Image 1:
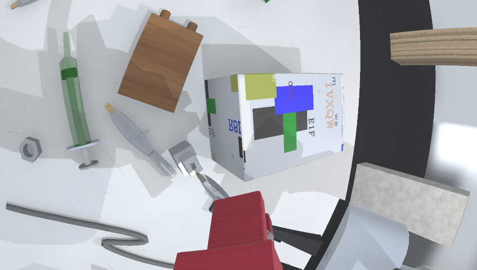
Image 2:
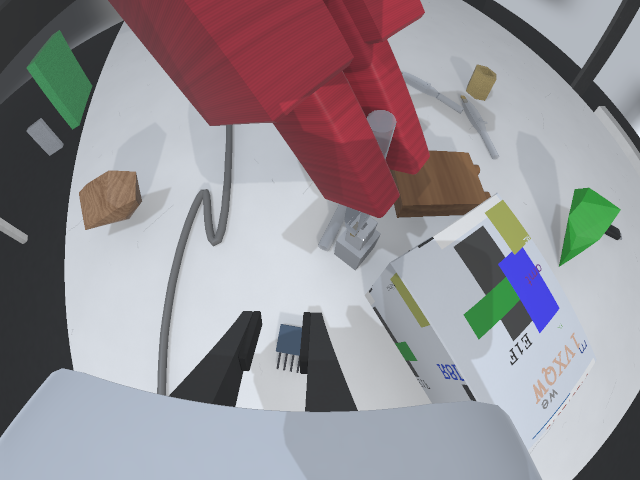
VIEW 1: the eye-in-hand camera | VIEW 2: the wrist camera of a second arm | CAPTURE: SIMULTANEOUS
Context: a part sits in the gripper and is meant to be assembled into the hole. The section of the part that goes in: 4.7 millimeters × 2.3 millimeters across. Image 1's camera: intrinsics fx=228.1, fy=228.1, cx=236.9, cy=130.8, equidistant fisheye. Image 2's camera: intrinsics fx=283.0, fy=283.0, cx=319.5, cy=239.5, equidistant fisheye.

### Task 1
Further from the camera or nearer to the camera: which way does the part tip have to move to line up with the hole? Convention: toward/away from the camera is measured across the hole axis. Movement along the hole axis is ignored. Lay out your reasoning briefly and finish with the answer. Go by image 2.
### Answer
Image 2: tip at (354, 233), hole at (363, 225)
Image 1: tip at (197, 174), hole at (193, 166)
Let g be the gap along the axis, d the offset away from image 2's camera, and s the offset to the right in image 2
s ≈ -2.6 mm
In image 2 it looks -4.8 mm out along the axis: 0.46 g + 0.89 d + 0.02 s = -4.8
In image 1 it looks 6.0 mm out along the axis: 0.4 g - 0.91 d - 0.08 s = 6.0
Solving: g = 1.1 mm, d = -5.9 mm
Answer: Further

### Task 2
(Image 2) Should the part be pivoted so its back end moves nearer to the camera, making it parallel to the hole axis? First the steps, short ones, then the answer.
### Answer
Tip at (354, 233)
50 mm back along its center line: (367, 179)
If it were straight, that would be at (373, 166)
The difference has a component of 14.3 px nearer to the camera
At about 2.59 px/mm, that's 14.3 / 2.59 = 5.5 mm
Its back end leans asin(5.5 / 50) = 6° that way, so its tip points further from the camera
Answer: No
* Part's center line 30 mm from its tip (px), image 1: (217, 194)
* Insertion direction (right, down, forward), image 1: [-0.46, -0.14, 0.88]
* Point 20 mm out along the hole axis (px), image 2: (370, 203)
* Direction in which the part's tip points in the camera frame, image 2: [0.03, 0.30, 0.95]
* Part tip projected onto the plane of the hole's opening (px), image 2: (354, 234)
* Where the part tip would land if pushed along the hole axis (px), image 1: (197, 174)
